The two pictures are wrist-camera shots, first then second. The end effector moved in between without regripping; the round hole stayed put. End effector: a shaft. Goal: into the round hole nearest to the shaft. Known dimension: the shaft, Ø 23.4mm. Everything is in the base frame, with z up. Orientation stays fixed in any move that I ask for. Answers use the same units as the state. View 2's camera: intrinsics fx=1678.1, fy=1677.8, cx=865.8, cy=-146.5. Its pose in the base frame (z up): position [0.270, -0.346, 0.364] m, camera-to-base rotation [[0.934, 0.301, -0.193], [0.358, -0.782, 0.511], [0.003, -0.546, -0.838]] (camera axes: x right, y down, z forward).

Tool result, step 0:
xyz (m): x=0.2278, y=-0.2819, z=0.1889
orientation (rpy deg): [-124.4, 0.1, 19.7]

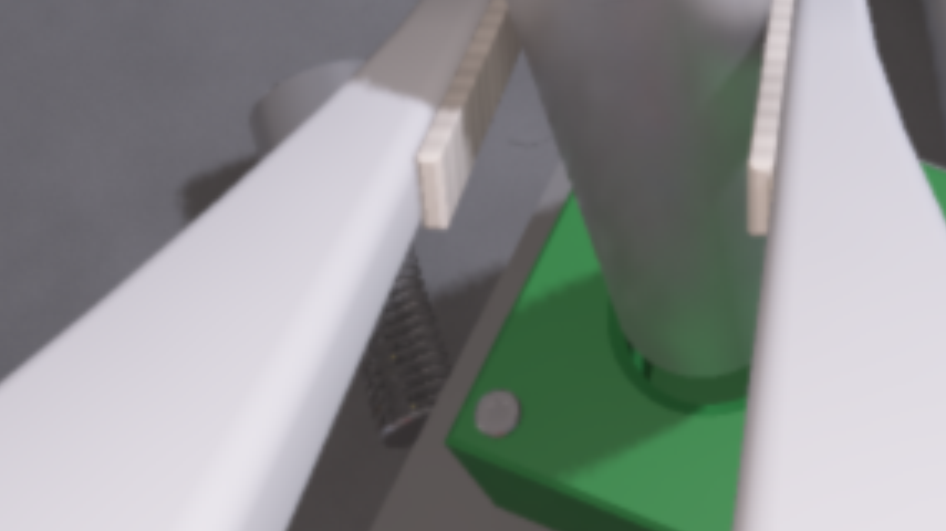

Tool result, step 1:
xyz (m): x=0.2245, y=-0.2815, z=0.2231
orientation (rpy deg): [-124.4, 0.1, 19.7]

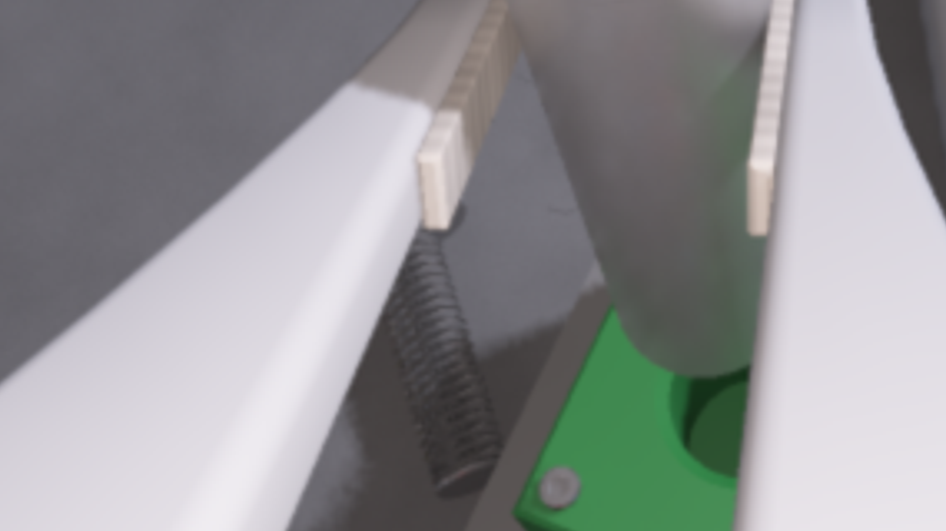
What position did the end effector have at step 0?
x=0.2278, y=-0.2819, z=0.1889

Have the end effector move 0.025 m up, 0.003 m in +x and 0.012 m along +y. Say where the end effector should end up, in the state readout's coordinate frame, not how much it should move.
x=0.2275, y=-0.2695, z=0.2481
